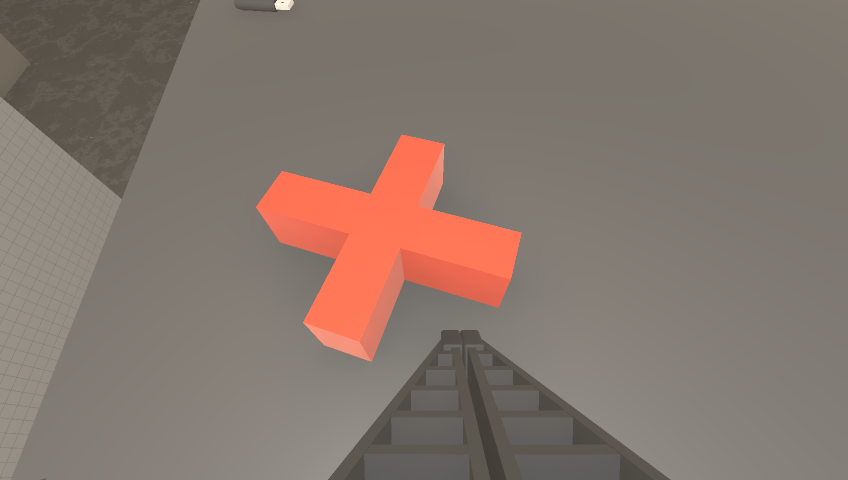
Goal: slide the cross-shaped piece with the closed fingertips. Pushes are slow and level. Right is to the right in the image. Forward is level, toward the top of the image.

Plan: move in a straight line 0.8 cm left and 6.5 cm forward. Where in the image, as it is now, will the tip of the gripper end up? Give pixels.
[437, 223]

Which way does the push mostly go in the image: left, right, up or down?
up

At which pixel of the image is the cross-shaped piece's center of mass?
[388, 238]

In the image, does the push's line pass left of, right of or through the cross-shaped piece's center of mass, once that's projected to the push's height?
Right of it

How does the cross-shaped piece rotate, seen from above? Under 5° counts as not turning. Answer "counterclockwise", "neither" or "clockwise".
counterclockwise
